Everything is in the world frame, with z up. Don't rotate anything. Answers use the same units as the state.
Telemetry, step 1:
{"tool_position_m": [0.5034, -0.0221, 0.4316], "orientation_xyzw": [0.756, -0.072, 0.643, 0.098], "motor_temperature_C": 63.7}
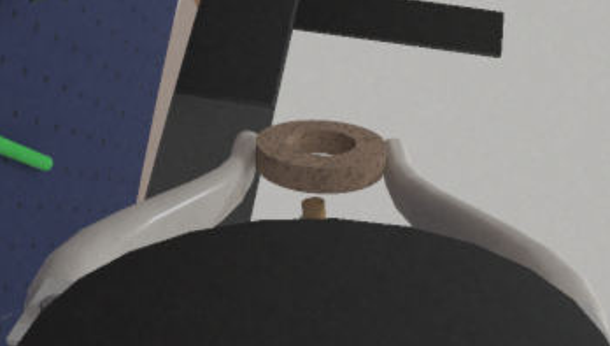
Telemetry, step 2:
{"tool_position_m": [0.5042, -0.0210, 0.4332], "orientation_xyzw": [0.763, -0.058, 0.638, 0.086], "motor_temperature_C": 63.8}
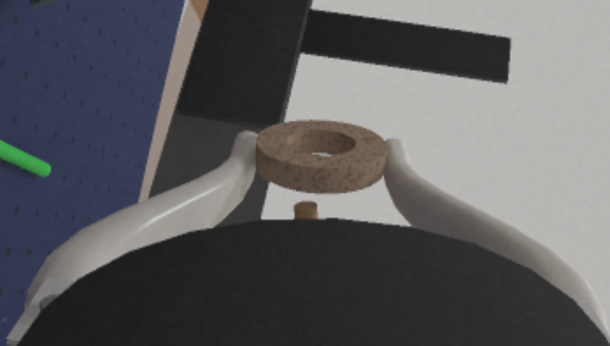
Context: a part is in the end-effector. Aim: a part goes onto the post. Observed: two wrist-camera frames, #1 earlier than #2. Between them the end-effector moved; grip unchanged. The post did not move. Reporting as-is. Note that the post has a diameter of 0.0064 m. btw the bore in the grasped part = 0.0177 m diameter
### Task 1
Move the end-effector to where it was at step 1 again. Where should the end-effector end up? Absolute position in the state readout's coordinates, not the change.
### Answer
[0.5034, -0.0221, 0.4316]
